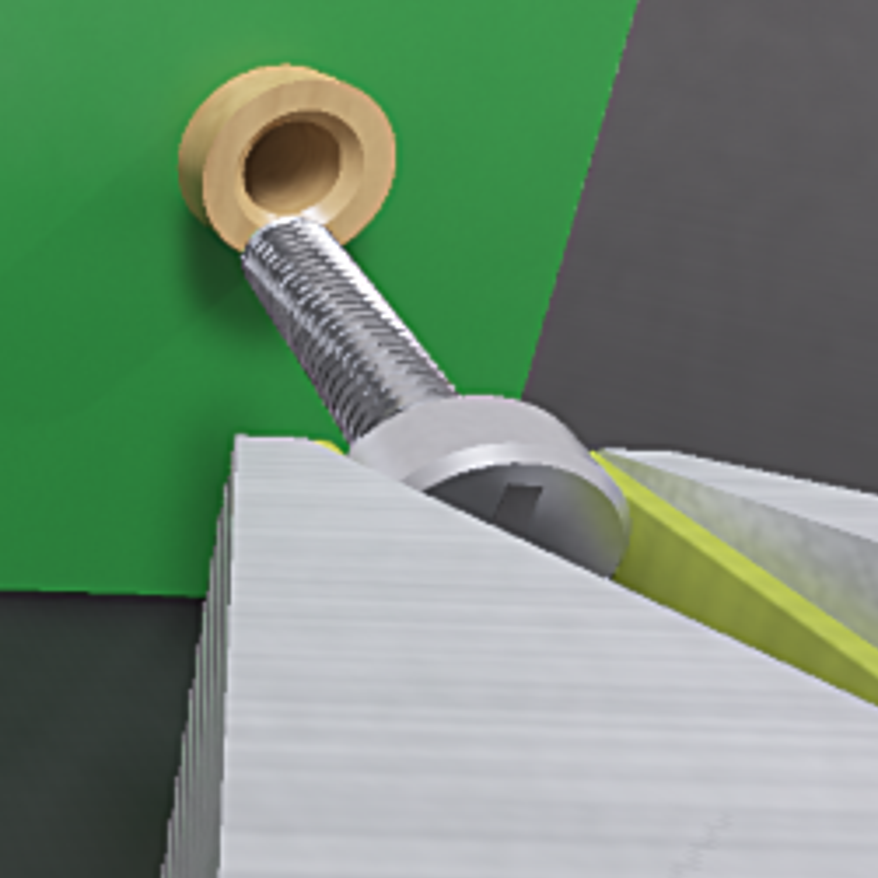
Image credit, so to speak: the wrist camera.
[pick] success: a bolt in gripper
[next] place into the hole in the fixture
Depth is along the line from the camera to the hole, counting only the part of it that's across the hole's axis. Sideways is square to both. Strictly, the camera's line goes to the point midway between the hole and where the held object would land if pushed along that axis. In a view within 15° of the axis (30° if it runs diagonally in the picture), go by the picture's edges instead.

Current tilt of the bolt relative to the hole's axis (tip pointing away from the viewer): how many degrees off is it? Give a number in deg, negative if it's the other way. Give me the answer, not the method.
+3
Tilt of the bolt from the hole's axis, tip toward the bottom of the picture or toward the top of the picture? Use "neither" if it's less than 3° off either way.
up
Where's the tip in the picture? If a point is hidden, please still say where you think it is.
[287, 254]
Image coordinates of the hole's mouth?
[298, 172]
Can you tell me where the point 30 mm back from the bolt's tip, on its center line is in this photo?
[425, 453]
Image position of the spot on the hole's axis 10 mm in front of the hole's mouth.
[354, 204]
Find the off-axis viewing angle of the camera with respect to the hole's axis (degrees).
31°
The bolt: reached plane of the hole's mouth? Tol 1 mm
no
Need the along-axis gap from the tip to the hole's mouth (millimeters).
8.5 mm
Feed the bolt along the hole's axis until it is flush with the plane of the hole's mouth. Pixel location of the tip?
[245, 223]
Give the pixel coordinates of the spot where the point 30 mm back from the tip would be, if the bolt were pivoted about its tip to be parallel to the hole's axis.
[499, 407]
